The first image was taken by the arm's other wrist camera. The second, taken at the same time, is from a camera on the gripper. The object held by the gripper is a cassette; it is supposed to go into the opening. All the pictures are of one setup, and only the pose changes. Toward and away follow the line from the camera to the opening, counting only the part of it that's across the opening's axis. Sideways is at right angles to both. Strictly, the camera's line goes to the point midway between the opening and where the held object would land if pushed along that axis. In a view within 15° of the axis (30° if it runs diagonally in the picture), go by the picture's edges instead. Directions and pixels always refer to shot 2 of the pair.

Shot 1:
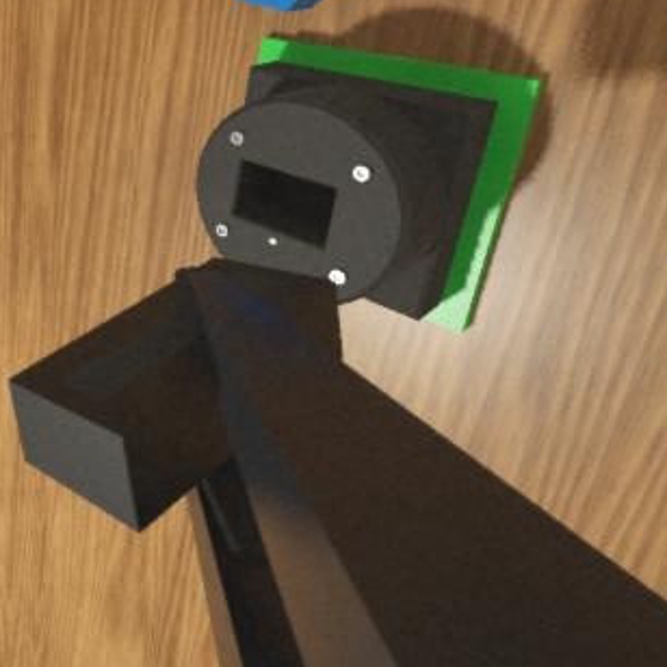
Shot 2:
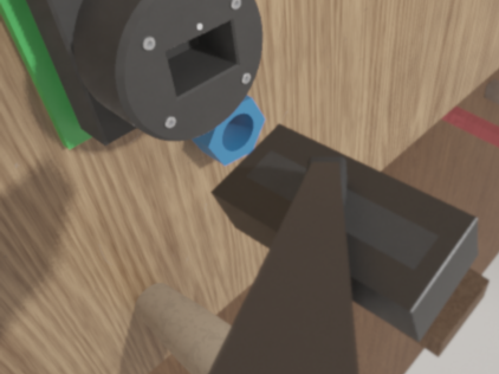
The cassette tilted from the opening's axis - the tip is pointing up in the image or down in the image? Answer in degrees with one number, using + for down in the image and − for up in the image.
3
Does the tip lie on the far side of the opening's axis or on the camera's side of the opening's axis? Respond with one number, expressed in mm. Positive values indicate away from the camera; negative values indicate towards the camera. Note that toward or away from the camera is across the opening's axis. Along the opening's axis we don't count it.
-18.1
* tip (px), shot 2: (256, 175)
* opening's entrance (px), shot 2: (205, 59)

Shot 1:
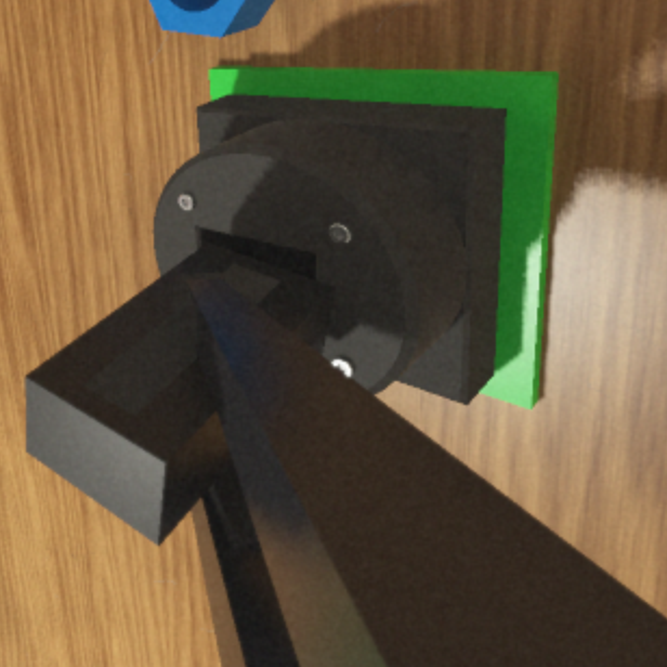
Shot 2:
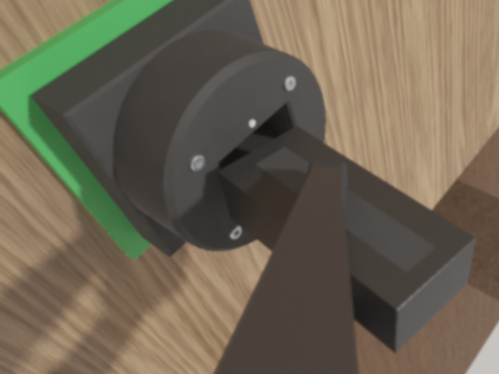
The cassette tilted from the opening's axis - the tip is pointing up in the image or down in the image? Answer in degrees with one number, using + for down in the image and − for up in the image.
-6
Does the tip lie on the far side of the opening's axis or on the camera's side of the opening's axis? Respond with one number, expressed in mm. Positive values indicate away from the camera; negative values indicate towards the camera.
-3.5
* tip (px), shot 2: (263, 171)
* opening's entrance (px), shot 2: (264, 154)

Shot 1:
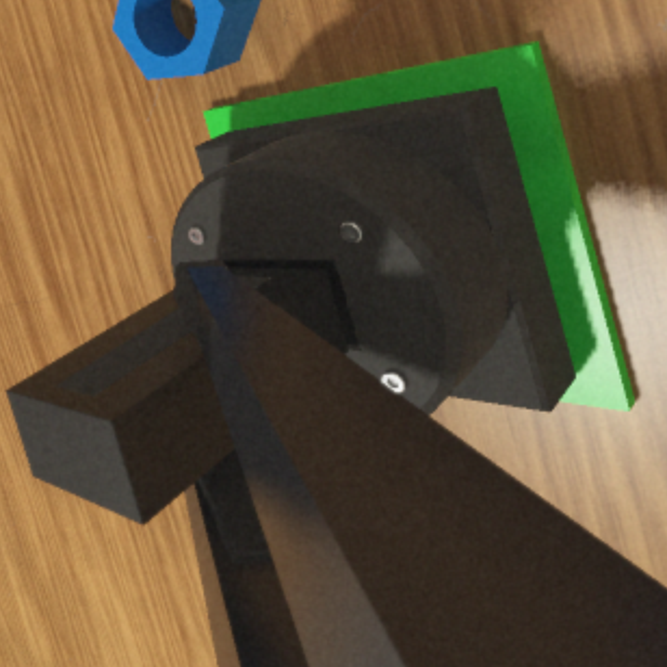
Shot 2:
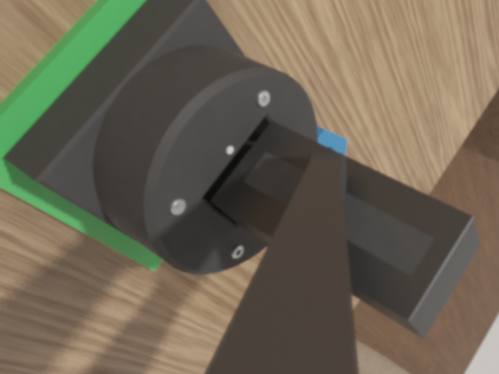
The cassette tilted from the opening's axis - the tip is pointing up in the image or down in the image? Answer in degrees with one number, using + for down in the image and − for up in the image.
0
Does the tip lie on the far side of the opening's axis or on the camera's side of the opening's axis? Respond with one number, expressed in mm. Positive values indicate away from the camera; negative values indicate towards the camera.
-0.1
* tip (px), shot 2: (256, 175)
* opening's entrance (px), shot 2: (251, 173)

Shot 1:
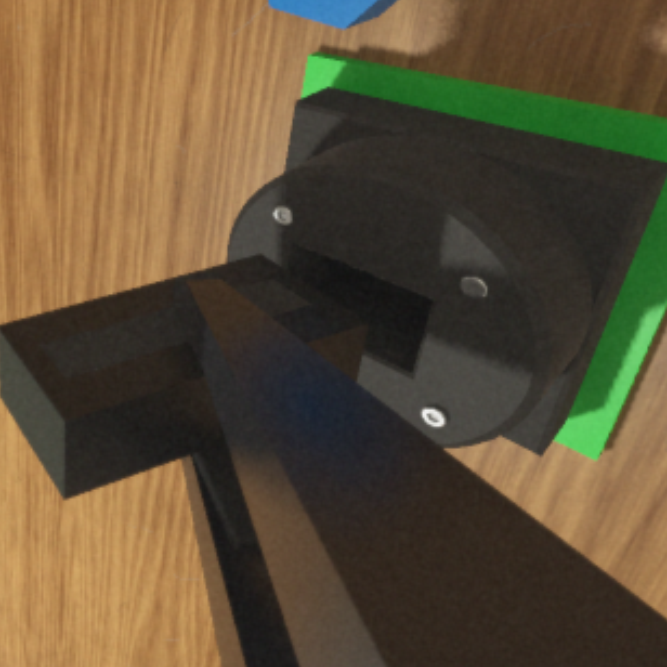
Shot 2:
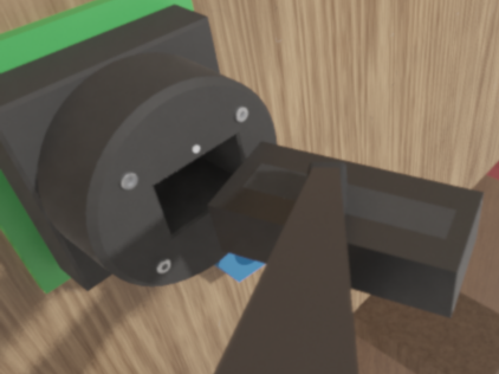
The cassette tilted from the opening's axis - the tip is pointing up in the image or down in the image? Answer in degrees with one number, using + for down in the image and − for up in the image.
14
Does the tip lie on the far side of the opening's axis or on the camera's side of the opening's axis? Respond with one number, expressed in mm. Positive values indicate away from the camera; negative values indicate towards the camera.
1.7
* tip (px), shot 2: (241, 194)
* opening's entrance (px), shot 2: (205, 184)
